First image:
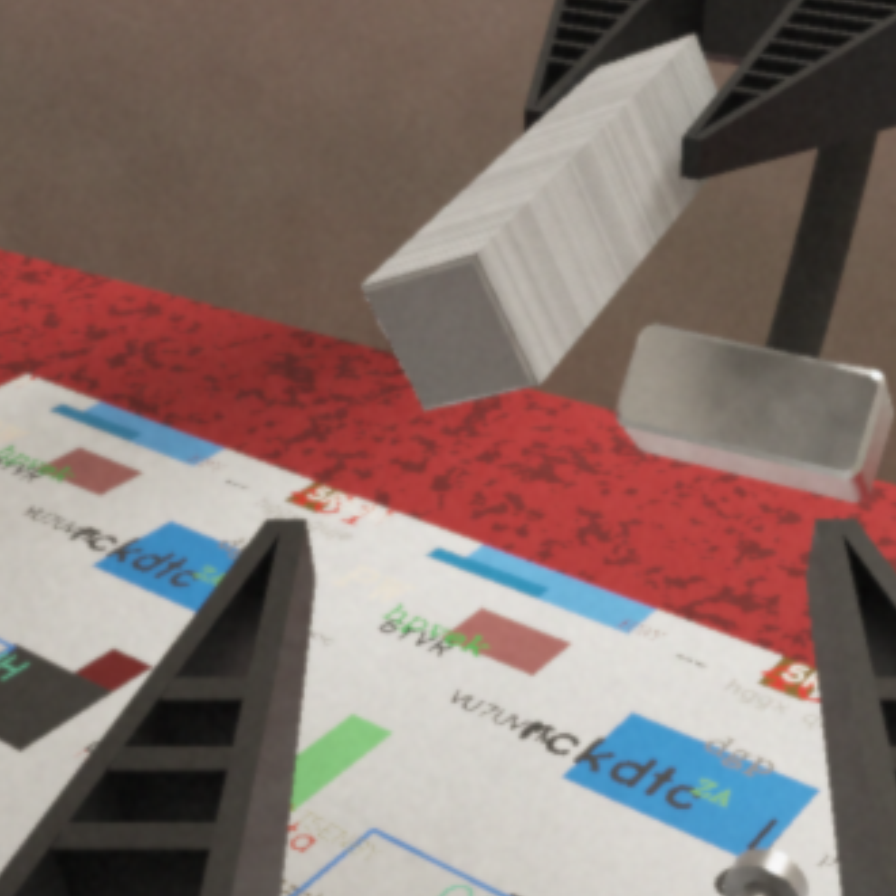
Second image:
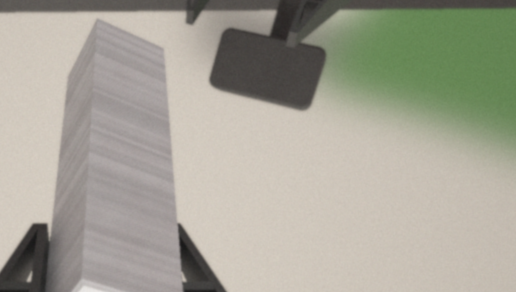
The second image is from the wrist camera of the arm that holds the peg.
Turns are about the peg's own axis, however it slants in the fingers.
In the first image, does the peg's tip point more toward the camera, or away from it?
Toward

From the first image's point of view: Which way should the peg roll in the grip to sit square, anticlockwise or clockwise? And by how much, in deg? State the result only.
Clockwise, 26°

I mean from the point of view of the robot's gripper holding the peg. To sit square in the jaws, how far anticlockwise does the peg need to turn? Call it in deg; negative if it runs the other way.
26

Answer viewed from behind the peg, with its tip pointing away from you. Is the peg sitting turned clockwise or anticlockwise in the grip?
Clockwise

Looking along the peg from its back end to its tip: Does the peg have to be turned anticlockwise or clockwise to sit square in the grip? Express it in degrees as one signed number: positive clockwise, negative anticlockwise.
-26
